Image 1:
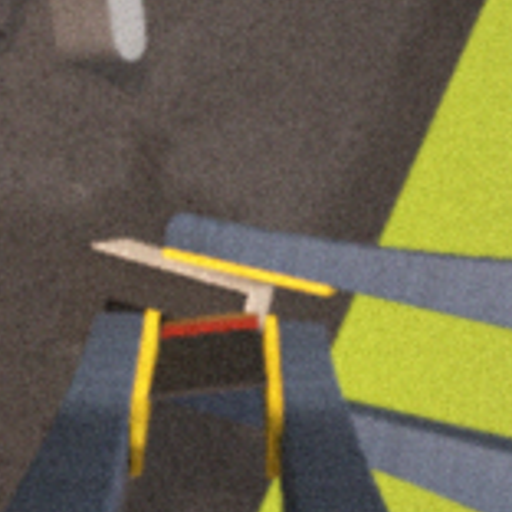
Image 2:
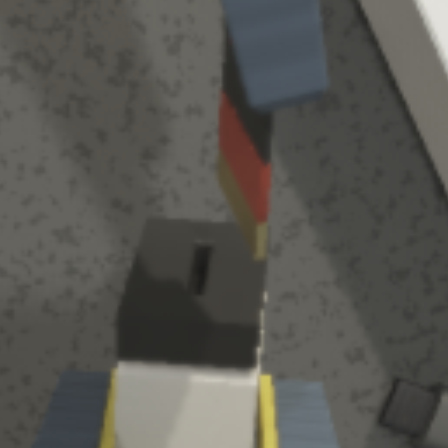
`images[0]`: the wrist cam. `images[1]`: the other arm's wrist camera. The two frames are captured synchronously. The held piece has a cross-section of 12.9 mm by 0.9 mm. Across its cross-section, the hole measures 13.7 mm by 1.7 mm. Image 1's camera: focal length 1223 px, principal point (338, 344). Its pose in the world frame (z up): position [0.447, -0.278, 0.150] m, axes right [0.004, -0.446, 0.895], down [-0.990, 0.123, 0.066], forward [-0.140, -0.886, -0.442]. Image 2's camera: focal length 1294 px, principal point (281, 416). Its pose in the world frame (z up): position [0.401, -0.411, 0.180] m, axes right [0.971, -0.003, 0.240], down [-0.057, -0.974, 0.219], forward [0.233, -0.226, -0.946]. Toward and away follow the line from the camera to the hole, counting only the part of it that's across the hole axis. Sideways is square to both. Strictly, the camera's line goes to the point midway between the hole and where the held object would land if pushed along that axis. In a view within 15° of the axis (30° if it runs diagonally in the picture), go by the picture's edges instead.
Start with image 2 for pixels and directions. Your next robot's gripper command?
Swing the held piece's tail end 15° to the far side, pivoting on its tip. Twist it 20° clockwise, as seen from its tail end. Move the held piece 3.8 mm left and 12.0 mm to the far side. Then push it straight in.
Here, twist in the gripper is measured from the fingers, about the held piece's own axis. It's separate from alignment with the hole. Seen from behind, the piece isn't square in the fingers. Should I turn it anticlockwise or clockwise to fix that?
clockwise
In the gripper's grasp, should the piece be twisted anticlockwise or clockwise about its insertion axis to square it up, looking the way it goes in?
Clockwise
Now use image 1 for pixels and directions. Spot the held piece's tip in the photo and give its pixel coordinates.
(211, 319)
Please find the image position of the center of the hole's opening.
(147, 317)
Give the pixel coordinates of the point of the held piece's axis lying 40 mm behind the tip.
(208, 387)
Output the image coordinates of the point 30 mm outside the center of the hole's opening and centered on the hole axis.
(72, 345)
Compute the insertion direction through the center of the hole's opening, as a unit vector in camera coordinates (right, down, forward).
[0.16, -0.14, 0.98]
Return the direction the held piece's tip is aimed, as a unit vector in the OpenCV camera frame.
[-0.09, -0.20, 0.98]
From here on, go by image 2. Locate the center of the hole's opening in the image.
(199, 266)
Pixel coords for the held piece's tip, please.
(240, 217)
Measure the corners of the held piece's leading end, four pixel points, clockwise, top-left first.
(217, 179), (225, 178), (265, 258), (255, 259)
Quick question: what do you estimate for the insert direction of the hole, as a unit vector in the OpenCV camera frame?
[-0.07, 0.86, 0.50]
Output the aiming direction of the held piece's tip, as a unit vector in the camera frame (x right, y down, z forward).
[-0.06, 0.71, 0.70]
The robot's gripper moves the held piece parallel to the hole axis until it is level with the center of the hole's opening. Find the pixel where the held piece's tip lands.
(234, 317)
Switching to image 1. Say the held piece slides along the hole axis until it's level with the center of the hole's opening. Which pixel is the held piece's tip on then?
(230, 310)
